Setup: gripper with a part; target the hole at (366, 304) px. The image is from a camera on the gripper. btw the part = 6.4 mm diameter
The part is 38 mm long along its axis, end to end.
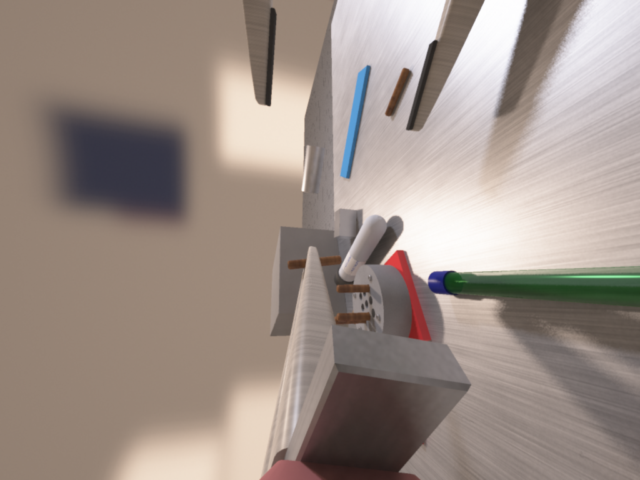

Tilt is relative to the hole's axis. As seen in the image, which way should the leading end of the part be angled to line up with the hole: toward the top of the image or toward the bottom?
bottom
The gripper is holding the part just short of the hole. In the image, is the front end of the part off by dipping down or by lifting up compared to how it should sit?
up
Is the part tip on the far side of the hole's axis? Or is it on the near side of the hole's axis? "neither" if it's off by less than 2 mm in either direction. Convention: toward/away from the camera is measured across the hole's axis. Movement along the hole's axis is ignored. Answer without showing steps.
near side
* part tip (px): [341, 259]
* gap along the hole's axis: 29.9 mm
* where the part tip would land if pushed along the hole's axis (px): [380, 260]
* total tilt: 7°
